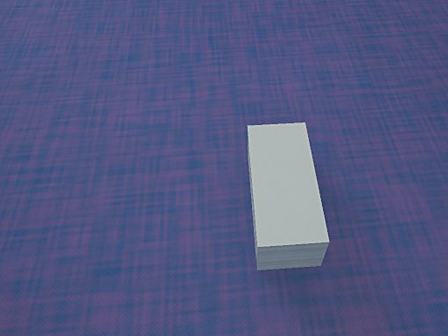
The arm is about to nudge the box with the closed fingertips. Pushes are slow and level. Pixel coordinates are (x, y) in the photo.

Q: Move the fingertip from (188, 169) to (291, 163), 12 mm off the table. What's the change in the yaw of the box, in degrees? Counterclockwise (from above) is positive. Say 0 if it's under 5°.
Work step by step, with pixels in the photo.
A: In the photo, it goes mostly right.
The center of mass is at (282, 192).
The push's line passes above the center of mass.
Pushing right, above the center of mass, turns it clockwise.
Answer: -46
